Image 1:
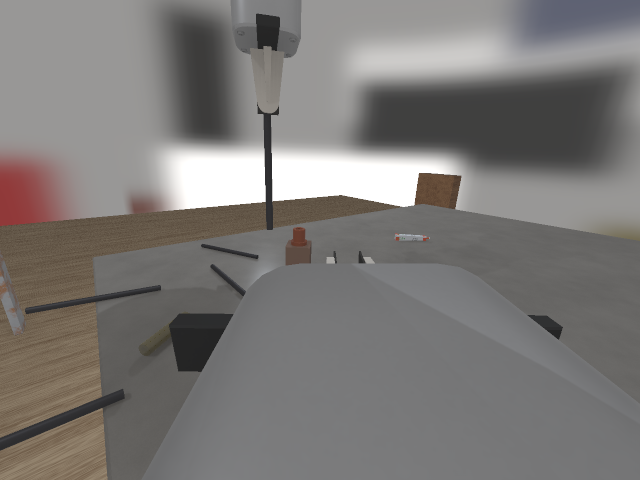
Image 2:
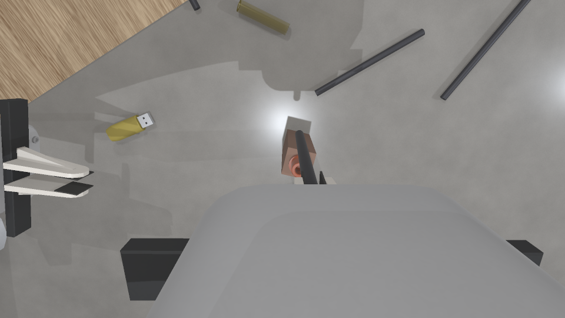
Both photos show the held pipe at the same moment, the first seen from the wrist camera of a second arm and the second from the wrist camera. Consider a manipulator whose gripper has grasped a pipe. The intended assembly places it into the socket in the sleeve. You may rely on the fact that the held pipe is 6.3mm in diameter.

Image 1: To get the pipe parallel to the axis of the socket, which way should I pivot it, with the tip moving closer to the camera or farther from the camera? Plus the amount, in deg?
0°
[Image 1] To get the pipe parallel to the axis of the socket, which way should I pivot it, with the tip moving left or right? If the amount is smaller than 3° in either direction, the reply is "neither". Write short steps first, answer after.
Tip at [269, 229]
50 mm back along its center line: [268, 175]
If it were straight, that would be at [268, 175]
The difference has a component of 0.0 px left
At about 1.14 px/mm, that's 0.0 / 1.14 = 0.0 mm
Its tail end leans asin(0.0 / 50) = 0° that way
Final answer: neither
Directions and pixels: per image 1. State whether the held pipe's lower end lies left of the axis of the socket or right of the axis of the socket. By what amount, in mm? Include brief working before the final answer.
Tip at [269, 229], socket at [299, 228]
Gap along the axis ≈ 0.2 mm
Pushed straight in, it lands at [269, 229]
Its miss has a component of 29.3 px left
Scale that way ≈ 1.05 px/mm
Offset = 29.3 / 1.05 = 27.9 mm
Final answer: 27.9 mm left
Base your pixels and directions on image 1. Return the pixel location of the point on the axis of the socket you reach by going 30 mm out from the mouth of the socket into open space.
[299, 197]
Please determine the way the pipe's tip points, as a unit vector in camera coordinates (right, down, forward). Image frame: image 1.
[-0.04, 0.95, 0.30]
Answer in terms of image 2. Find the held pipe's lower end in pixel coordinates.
[299, 134]
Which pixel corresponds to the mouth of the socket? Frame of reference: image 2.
[299, 170]
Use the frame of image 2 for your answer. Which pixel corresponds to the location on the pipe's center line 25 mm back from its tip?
[301, 142]
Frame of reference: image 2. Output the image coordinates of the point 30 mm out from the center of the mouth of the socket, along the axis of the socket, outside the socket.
[301, 185]
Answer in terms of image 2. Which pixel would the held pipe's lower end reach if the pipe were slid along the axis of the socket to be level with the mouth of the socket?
[299, 134]
